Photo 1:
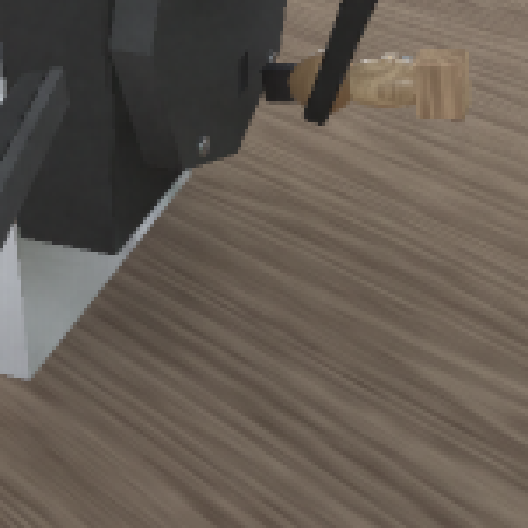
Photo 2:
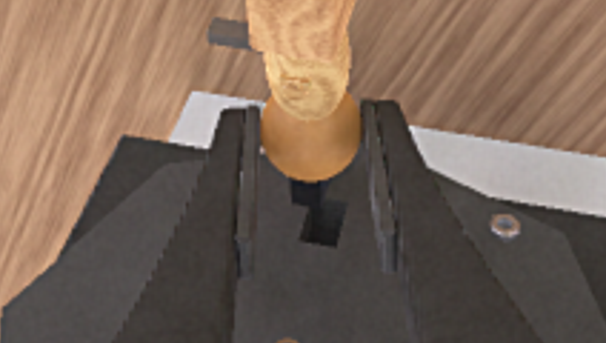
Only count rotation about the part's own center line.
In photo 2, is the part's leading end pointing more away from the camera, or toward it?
away
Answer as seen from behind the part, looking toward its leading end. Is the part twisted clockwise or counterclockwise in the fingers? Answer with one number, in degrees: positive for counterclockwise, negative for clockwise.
-16.9
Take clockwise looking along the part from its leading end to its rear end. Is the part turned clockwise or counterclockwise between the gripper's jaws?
counterclockwise
